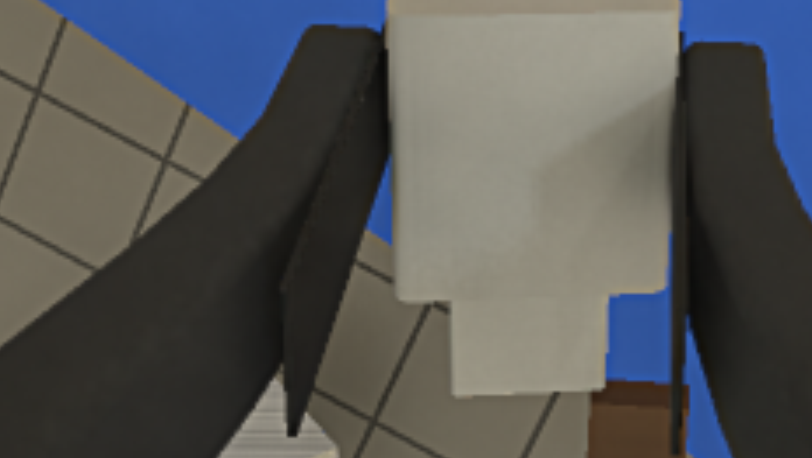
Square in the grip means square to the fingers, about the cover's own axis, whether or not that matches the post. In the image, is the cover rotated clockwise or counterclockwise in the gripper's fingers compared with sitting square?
counterclockwise
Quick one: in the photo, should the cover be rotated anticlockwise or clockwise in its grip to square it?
It should be rotated clockwise in its grip.
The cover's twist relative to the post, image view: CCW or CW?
CCW
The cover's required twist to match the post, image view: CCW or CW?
CW
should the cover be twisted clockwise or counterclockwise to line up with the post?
clockwise
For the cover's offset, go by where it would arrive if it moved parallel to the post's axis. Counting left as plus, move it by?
-11.8 mm
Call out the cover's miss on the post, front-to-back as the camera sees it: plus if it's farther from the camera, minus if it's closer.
+1.9 mm
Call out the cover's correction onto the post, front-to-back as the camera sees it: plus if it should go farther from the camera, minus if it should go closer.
-1.9 mm
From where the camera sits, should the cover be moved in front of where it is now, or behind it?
in front
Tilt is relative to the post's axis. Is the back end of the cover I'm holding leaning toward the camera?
Yes.
